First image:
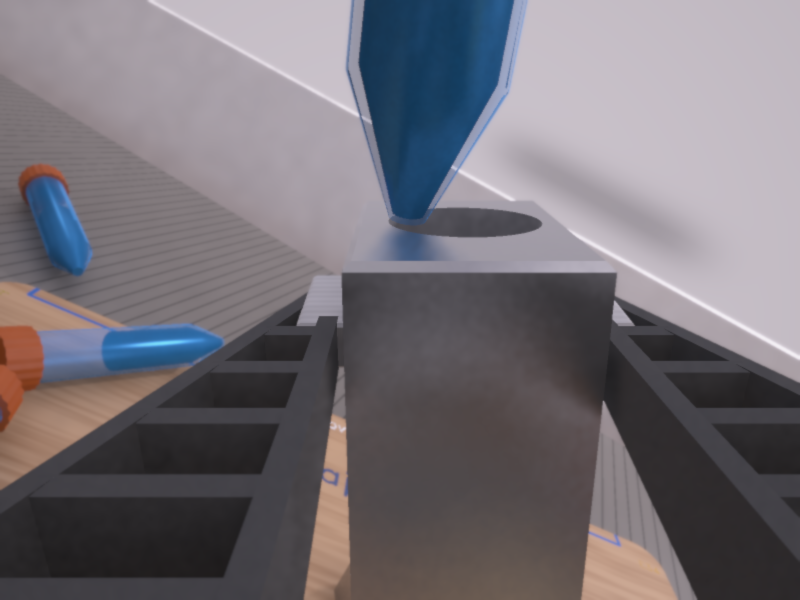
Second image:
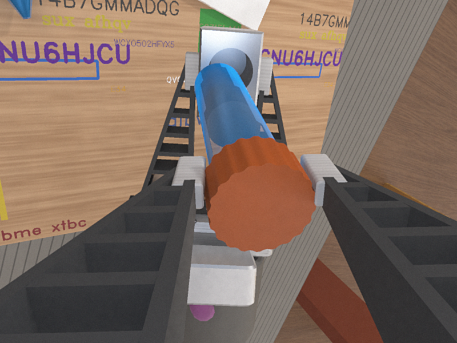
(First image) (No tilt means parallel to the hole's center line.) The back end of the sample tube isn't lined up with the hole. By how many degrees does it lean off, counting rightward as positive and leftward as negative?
+8°

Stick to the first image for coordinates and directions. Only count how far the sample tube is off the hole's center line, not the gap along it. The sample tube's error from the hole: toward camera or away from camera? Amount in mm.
Toward camera, 2.4 mm.

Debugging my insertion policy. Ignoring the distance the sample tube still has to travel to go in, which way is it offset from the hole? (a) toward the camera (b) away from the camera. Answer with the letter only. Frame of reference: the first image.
a

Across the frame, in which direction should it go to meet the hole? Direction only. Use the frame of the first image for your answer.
right

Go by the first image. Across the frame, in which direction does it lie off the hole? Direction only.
left

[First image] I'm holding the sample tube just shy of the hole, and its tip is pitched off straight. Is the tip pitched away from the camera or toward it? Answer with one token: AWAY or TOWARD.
AWAY
